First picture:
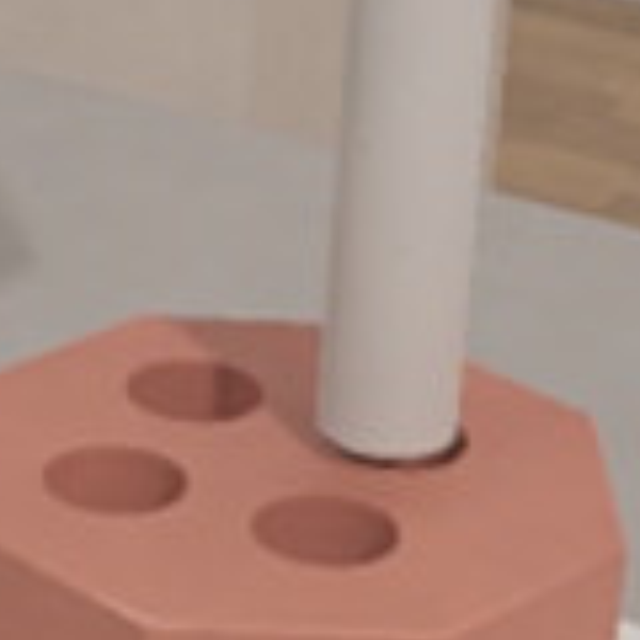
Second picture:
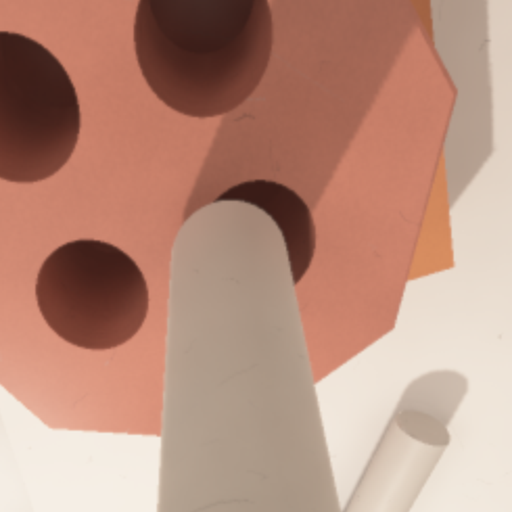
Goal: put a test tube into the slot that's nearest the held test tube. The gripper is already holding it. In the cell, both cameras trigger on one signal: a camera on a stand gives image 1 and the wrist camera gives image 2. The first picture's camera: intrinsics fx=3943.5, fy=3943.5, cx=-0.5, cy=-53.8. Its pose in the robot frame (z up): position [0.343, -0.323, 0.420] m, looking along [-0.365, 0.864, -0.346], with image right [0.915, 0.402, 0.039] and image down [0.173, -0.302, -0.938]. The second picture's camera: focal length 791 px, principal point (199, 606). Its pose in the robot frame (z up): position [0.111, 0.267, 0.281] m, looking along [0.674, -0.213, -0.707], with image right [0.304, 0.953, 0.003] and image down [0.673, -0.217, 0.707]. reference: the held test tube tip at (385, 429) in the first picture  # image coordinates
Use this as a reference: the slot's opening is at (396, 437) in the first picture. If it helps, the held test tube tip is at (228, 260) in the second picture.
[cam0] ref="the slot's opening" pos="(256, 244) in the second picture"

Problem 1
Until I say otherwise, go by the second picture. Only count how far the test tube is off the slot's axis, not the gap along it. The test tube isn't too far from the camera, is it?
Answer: Yes, it is.

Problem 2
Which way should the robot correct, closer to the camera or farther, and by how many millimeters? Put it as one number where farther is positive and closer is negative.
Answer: -0.7 mm

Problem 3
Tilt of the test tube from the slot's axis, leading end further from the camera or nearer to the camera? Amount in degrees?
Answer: 0 deg

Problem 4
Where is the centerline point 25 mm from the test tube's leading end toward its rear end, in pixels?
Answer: (232, 314)

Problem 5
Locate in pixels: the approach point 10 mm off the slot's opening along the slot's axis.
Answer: (259, 263)

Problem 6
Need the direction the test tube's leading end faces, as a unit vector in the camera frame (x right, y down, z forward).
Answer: [0.00, -0.71, 0.71]

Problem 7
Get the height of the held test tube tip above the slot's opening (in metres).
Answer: 0.0043

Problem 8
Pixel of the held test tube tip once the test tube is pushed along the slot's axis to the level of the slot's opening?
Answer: (228, 252)

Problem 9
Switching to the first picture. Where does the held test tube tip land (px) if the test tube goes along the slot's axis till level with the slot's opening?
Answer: (384, 451)

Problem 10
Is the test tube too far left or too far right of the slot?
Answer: left

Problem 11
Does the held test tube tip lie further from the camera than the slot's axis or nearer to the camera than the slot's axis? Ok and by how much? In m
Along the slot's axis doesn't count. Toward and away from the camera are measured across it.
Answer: 0.0058 m nearer

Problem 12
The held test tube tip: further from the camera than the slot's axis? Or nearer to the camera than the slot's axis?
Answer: Nearer
